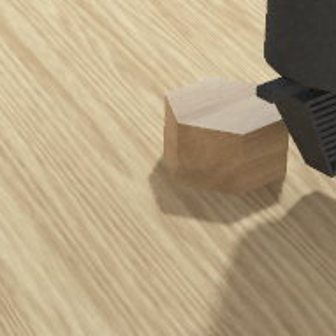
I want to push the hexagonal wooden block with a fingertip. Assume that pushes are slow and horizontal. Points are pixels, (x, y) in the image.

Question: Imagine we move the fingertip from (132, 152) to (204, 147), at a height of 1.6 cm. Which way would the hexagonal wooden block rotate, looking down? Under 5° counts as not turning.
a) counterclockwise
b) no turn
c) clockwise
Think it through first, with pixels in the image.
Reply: In the image, it goes mostly right.
The center of mass is at (225, 134).
The push's line passes below the center of mass.
Pushing right, below the center of mass, turns it counterclockwise.
Answer: a
